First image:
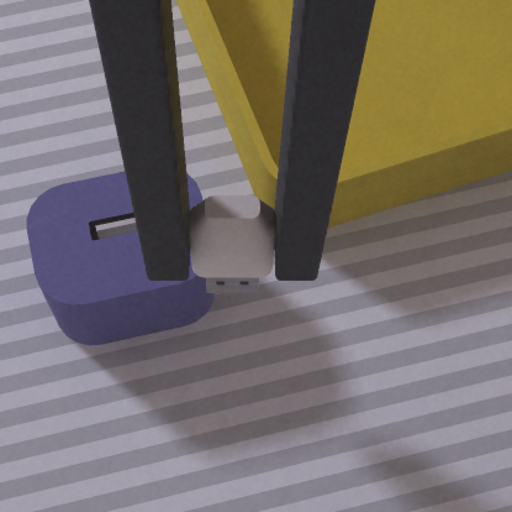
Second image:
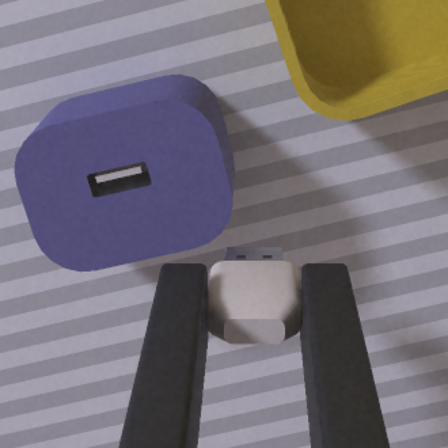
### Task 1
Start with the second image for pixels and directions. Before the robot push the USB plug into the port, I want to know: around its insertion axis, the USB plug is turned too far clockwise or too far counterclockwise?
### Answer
Too far clockwise
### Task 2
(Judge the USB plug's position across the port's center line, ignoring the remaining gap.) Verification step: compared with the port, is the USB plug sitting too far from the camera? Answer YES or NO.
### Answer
YES
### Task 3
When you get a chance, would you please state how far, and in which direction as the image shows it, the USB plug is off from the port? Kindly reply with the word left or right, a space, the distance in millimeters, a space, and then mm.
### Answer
right 30.4 mm
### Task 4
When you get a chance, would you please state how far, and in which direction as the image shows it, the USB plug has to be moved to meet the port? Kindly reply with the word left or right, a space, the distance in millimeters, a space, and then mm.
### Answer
left 30.4 mm
